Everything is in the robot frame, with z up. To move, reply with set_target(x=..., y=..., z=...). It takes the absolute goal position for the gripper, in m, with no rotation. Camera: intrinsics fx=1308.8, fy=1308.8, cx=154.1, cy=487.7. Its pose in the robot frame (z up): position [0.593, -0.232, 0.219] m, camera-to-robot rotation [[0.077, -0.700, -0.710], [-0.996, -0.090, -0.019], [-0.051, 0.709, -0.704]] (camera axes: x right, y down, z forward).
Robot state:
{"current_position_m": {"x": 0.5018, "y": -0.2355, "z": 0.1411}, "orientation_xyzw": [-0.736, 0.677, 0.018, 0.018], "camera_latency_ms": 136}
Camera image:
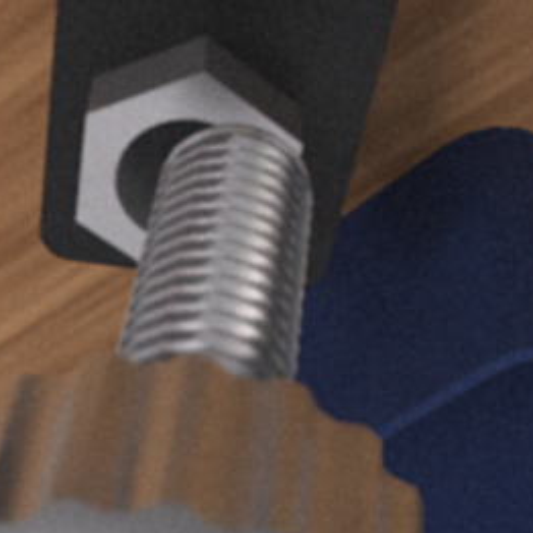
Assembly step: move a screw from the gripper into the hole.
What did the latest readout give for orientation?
[-0.736, 0.677, 0.018, 0.018]
